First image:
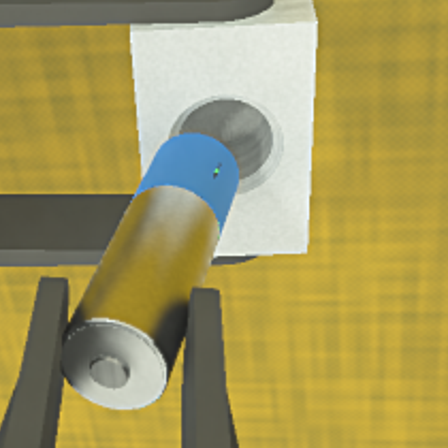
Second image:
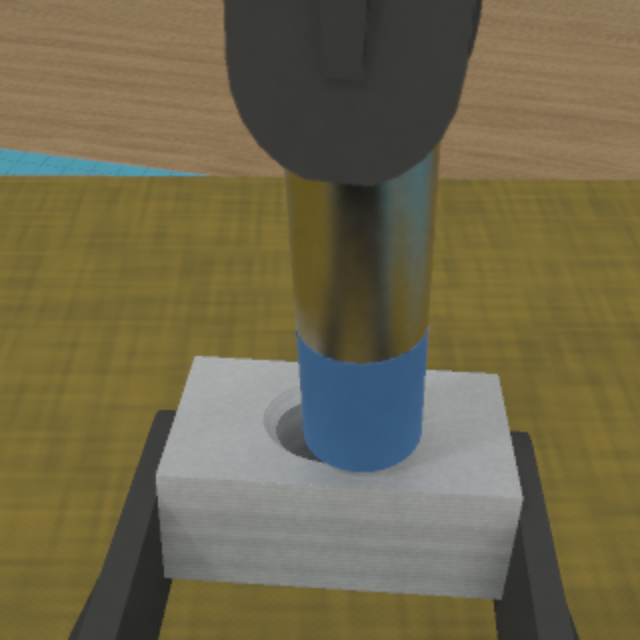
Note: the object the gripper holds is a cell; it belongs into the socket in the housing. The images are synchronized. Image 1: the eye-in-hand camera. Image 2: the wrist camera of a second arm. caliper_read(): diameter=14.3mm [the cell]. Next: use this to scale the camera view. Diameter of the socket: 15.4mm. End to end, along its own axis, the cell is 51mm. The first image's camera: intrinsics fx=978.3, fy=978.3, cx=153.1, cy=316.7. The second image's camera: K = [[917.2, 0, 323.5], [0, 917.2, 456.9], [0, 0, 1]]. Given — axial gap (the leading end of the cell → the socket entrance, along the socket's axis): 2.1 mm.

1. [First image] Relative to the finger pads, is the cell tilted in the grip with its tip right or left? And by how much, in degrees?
right, 13°
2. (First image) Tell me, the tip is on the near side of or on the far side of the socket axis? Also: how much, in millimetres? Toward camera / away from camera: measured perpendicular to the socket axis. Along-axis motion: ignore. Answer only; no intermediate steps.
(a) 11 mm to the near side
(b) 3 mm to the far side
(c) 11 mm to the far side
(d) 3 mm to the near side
b
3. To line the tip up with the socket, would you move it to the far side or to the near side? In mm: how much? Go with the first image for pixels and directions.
near side, 3 mm
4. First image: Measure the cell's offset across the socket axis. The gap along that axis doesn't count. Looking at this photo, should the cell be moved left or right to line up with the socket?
It should be moved right.
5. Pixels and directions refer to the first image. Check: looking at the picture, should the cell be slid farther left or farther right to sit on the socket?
Farther right
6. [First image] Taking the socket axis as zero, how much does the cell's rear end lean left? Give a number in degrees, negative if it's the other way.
+12
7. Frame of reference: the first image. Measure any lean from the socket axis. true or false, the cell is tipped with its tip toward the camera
false
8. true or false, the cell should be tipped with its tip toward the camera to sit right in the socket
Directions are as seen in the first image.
true
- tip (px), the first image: (196, 172)
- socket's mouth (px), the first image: (225, 147)
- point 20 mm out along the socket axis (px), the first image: (229, 218)
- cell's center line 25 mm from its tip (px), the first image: (159, 256)
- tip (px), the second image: (362, 429)
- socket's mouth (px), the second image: (337, 420)
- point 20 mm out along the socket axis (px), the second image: (345, 273)
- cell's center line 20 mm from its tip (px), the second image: (361, 298)
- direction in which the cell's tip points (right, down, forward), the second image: [0.03, 0.67, 0.75]
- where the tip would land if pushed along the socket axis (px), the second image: (361, 443)
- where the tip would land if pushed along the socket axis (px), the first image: (195, 165)
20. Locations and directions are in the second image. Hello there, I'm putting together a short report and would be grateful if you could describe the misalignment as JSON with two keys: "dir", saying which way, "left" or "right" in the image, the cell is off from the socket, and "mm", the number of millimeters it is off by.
{"dir": "right", "mm": 3}
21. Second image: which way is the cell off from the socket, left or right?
right
